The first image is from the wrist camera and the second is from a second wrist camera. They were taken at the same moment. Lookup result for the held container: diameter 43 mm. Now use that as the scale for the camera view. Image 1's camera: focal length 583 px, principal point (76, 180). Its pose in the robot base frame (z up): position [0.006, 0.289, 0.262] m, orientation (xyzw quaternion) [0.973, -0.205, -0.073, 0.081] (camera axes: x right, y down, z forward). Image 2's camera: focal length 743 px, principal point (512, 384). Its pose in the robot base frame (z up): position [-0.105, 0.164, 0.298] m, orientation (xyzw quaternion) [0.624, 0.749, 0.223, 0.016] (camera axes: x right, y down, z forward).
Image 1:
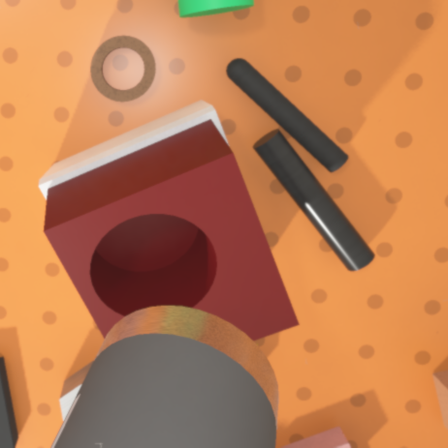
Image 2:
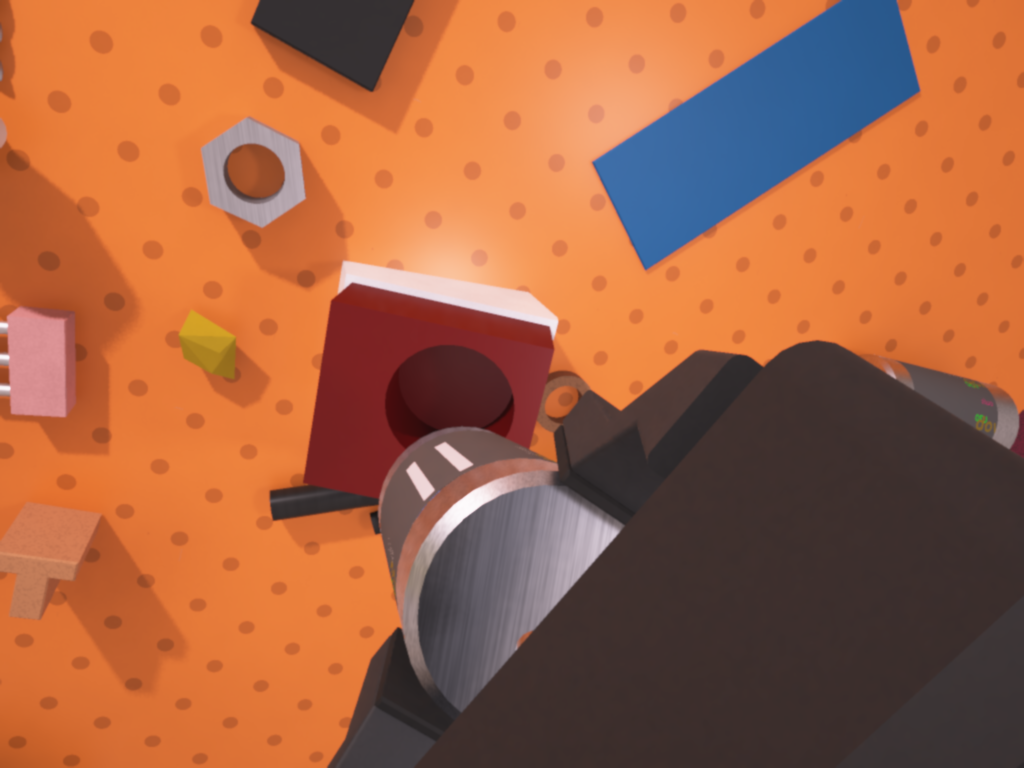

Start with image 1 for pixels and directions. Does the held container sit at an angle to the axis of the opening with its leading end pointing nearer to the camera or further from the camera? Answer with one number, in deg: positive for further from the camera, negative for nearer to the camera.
6
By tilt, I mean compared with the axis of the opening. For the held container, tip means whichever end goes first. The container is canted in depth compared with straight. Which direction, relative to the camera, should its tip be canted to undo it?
Toward the camera
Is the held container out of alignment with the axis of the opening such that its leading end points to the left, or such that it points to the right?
right
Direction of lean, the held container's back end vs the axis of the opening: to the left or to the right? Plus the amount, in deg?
left, 20°
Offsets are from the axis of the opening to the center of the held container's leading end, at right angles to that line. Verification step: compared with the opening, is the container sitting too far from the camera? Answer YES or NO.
NO
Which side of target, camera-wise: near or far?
Near.
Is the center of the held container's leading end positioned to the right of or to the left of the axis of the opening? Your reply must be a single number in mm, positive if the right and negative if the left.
2.3
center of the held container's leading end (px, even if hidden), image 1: (186, 375)
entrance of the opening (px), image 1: (153, 269)
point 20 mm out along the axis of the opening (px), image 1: (161, 305)
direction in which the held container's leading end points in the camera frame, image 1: [0.35, -0.39, 0.85]
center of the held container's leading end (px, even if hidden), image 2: (460, 507)
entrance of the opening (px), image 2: (449, 407)
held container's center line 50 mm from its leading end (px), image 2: (499, 555)
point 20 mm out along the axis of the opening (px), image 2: (444, 429)
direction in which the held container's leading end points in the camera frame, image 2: [-0.22, -0.03, 0.97]
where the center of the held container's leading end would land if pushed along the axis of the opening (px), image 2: (472, 423)
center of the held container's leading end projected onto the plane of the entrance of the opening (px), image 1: (154, 245)
